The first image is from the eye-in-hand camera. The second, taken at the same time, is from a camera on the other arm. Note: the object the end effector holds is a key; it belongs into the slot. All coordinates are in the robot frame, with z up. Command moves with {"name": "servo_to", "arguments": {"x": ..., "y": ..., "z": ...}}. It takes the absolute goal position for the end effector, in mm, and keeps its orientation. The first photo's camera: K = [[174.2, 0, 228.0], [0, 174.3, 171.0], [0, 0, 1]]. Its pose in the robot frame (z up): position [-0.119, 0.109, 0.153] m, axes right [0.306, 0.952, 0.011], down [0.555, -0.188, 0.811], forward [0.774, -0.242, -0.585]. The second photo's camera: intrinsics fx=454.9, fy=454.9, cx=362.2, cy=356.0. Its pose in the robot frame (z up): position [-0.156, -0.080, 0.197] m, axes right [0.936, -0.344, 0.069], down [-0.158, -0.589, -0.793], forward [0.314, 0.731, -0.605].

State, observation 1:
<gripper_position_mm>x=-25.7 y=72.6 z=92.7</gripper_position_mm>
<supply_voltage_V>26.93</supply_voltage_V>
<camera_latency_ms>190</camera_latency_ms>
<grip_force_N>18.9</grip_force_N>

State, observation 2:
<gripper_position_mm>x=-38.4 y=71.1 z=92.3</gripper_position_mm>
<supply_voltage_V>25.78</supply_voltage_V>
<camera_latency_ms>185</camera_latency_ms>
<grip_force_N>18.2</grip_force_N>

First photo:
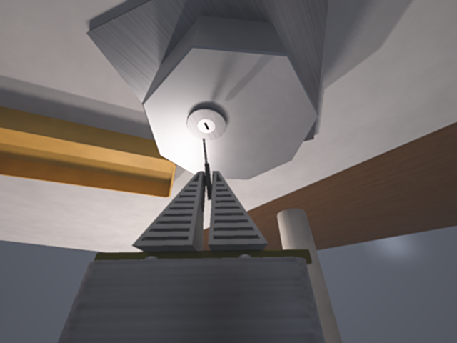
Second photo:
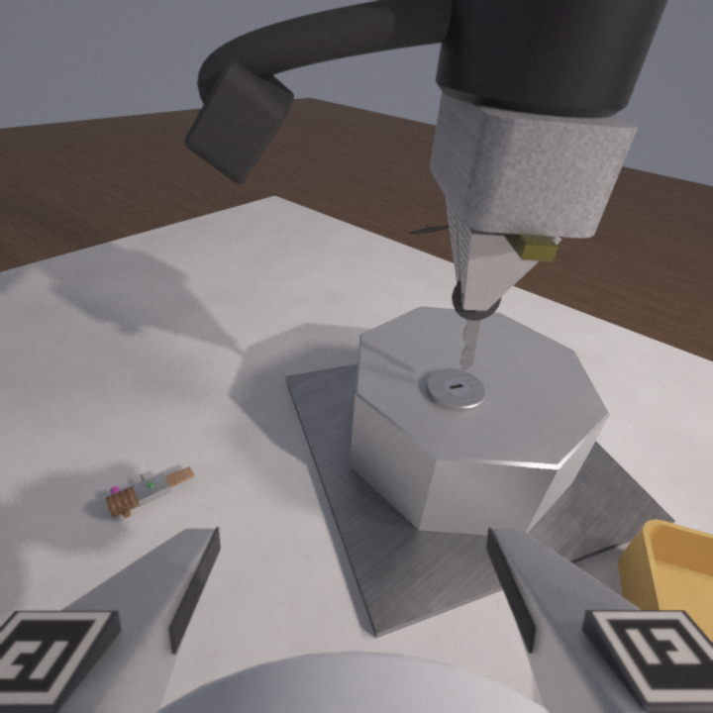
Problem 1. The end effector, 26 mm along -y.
{"name": "servo_to", "arguments": {"x": -38.4, "y": 45.1, "z": 92.3}}

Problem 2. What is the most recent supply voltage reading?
25.78 V

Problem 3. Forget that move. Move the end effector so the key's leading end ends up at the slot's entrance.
{"name": "servo_to", "arguments": {"x": -39.2, "y": 72.9, "z": 79.4}}
